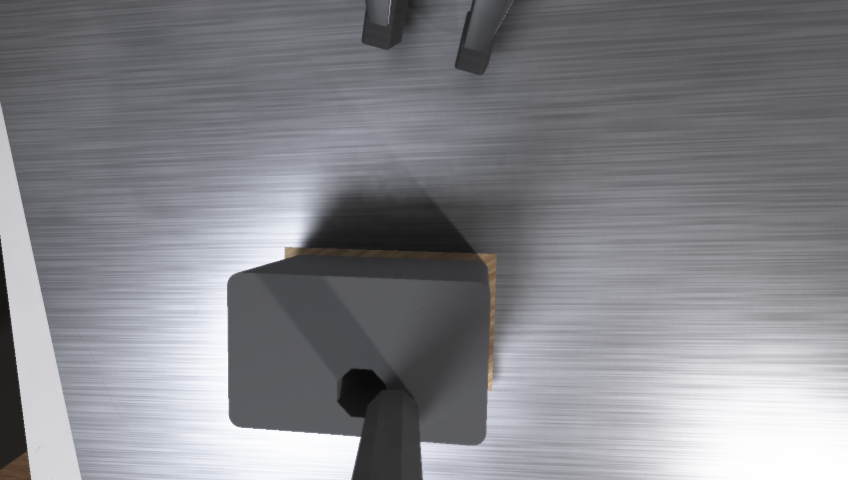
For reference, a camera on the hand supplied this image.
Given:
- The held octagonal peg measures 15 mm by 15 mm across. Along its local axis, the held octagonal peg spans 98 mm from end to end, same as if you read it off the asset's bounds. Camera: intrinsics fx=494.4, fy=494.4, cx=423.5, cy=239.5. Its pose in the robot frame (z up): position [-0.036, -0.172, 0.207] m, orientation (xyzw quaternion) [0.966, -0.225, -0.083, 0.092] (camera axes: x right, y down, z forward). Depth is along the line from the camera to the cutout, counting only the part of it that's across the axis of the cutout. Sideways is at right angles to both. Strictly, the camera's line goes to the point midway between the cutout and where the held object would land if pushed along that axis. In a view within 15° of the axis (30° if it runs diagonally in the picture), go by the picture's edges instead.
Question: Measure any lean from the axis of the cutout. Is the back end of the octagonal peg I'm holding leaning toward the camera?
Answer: Yes.
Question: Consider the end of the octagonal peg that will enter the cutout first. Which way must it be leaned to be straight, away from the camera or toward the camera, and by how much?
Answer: Toward the camera, 7°
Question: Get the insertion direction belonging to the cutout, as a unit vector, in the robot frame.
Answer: [-0.06, -0.12, -0.99]
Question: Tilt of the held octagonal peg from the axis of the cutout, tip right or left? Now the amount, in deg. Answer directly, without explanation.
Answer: 6° left
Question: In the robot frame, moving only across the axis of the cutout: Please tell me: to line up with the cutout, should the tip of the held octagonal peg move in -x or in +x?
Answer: -x
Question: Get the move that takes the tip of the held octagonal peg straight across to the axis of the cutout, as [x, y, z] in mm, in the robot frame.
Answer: [-6.7, 9.1, -0.7]
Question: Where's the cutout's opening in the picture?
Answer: (361, 393)
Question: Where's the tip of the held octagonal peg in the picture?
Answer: (393, 413)
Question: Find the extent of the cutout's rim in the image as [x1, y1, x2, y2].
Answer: [336, 368, 386, 418]
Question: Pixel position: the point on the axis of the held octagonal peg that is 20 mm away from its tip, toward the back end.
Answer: (390, 442)
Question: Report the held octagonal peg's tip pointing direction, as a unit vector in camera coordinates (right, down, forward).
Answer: [-0.04, -0.02, 1.00]
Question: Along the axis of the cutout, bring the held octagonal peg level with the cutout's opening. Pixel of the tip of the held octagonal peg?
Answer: (393, 411)
